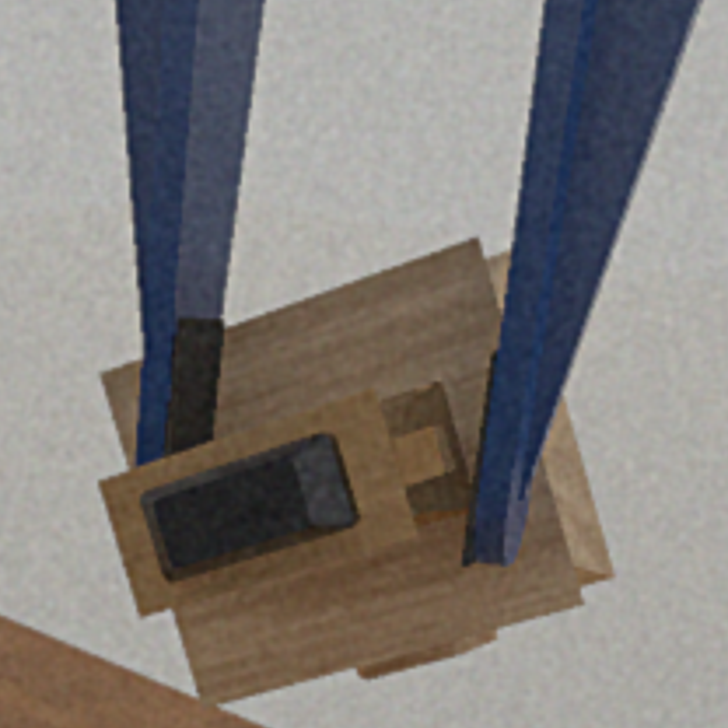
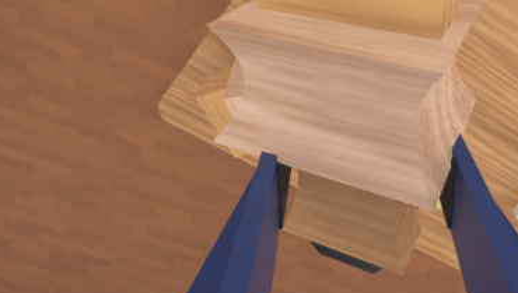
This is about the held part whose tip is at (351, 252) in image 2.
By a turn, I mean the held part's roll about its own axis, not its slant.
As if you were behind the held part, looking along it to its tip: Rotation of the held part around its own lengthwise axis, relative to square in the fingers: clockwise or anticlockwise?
Clockwise
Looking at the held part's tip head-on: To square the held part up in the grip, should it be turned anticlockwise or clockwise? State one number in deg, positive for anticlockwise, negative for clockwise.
-25
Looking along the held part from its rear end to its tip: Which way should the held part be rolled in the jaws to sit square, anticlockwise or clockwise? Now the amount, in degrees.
25° anticlockwise
